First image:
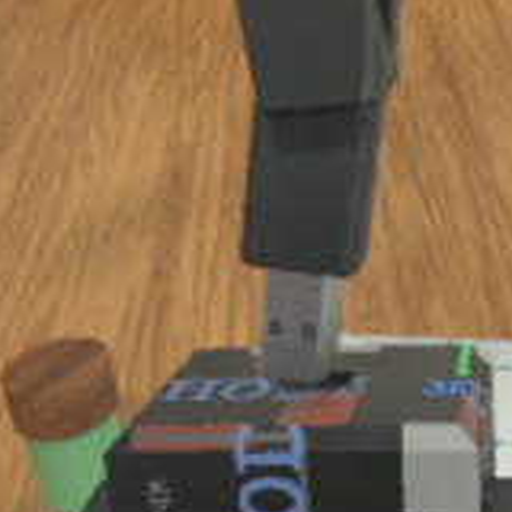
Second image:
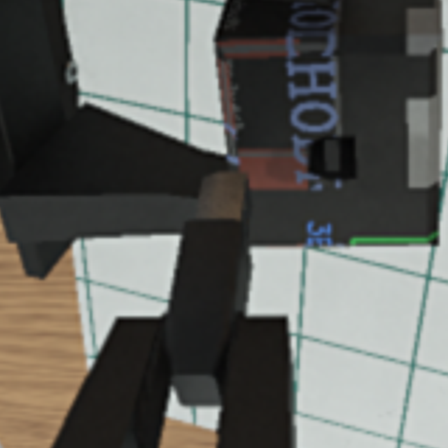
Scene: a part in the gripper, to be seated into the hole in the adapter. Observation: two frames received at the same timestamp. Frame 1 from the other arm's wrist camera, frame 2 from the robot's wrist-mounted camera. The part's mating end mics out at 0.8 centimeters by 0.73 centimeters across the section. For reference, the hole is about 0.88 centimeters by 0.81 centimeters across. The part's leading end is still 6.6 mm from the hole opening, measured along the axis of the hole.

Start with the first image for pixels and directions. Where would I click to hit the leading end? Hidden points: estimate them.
x=294, y=370
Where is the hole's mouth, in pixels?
x=315, y=381
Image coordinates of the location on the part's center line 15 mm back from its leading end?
x=306, y=234
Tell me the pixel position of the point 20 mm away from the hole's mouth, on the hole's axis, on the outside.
x=306, y=218
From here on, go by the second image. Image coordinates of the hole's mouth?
x=331, y=158
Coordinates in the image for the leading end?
x=227, y=188
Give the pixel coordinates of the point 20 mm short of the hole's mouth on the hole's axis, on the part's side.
x=324, y=234
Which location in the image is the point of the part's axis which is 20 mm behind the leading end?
x=212, y=284
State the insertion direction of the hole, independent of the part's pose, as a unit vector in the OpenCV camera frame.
[-0.01, -0.71, 0.70]
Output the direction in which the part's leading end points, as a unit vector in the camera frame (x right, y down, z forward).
[0.00, -0.81, 0.58]
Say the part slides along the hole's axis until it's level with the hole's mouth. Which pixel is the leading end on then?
x=232, y=165
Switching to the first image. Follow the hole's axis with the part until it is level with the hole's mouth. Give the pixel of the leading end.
x=298, y=428
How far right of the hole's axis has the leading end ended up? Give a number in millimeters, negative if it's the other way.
-2.4
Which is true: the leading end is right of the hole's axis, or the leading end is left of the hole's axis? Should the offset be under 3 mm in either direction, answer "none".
none
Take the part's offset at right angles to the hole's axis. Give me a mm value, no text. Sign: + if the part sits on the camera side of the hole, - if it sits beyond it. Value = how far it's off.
16.3
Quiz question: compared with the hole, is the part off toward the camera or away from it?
Toward it
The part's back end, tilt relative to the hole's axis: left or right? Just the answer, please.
right
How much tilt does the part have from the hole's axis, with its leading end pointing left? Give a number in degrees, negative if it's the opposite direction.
8
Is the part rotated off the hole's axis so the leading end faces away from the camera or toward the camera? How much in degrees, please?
away, 2°
